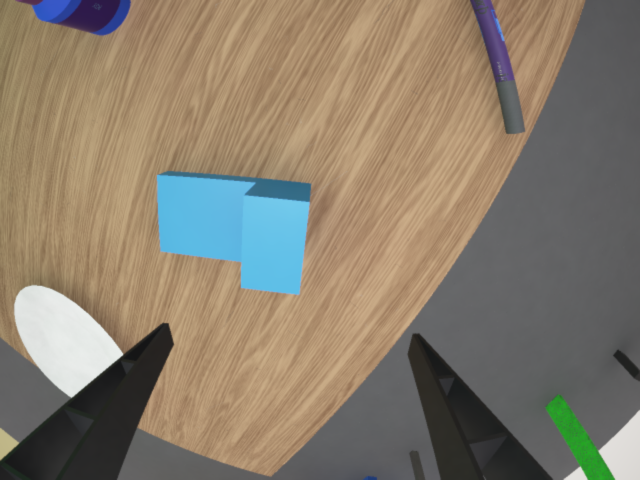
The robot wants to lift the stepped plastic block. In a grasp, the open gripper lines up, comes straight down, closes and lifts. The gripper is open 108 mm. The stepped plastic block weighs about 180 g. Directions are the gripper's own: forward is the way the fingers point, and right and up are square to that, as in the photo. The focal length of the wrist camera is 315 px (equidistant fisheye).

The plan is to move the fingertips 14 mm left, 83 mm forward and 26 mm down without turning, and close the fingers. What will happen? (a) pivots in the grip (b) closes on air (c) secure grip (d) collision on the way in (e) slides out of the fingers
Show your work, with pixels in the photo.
Open fingertips: (204, 291) and (355, 297)
Their height above the table: 36 mm
Way in: clear.
Between the pads: nothing. They close 6 mm to the side of it.
Answer: b

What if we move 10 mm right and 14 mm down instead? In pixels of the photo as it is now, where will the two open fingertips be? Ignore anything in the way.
(197, 359) and (424, 365)

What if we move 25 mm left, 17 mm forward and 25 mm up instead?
(132, 266) and (356, 277)

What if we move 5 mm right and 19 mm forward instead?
(193, 312) and (410, 319)

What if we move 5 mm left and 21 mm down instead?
(171, 365) and (390, 377)

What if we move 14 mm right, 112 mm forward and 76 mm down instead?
(253, 325) and (378, 328)

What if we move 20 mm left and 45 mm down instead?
(157, 391) and (354, 408)

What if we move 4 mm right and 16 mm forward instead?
(191, 315) and (410, 322)
